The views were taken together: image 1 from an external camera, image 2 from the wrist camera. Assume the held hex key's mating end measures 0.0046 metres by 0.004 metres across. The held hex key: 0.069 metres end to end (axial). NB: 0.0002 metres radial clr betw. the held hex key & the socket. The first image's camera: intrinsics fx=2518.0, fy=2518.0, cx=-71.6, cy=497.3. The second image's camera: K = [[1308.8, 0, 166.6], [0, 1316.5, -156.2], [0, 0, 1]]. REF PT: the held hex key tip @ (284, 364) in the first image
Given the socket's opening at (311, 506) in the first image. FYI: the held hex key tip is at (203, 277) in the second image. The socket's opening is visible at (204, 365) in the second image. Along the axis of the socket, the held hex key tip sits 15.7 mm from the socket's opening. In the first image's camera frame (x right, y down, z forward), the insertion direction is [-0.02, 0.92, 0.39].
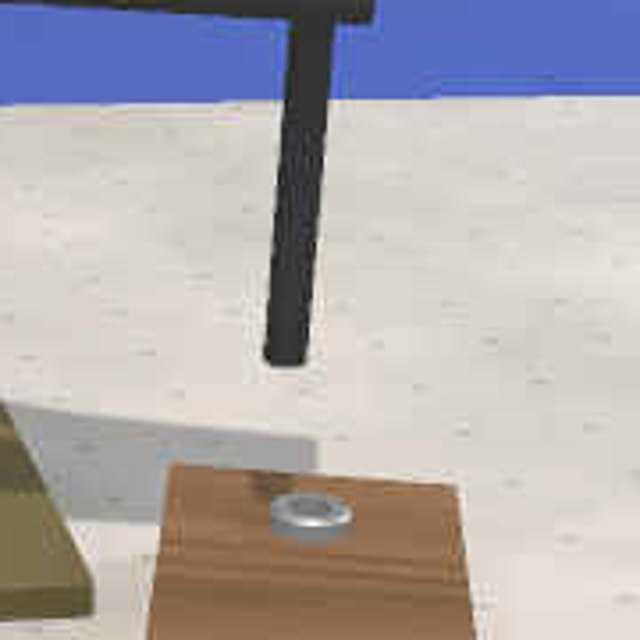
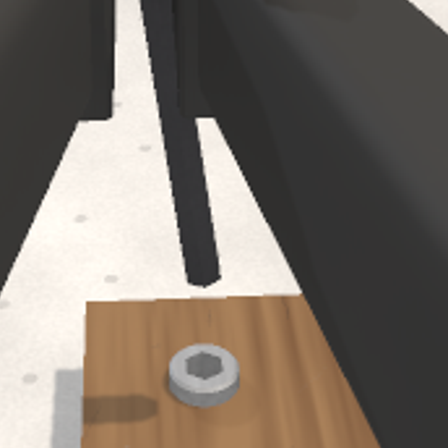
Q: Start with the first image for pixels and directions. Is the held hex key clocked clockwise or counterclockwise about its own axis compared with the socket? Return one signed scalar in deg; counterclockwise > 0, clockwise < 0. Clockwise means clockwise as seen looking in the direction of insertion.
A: -1
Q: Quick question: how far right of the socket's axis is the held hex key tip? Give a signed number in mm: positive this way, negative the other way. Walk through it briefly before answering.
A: Tip at (284, 364), socket at (311, 506)
Gap along the axis ≈ 15.7 mm
Pushed straight in, it lands at (272, 502)
Its miss has a component of 38.6 px left
Scale that way ≈ 9.46 px/mm
Offset = 38.6 / 9.46 = 4.1 mm
Answer: -4.1
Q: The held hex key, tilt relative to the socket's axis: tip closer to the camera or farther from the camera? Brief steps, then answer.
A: If it were straight, the held hex key would be seen about 70° from end-on
It's seen about 78° from end-on
Its back end leans 78 - 70 = 8° farther from the camera, so its tip points closer to the camera
Answer: Closer
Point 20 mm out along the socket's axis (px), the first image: (327, 329)
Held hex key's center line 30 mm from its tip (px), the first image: (308, 75)
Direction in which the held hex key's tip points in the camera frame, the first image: [-0.04, 0.96, 0.27]
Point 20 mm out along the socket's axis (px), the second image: (203, 224)
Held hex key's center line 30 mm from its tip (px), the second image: (166, 46)
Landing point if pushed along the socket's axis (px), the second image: (204, 388)
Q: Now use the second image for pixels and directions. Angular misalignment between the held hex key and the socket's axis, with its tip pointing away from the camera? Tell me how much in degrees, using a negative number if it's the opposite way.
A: 1
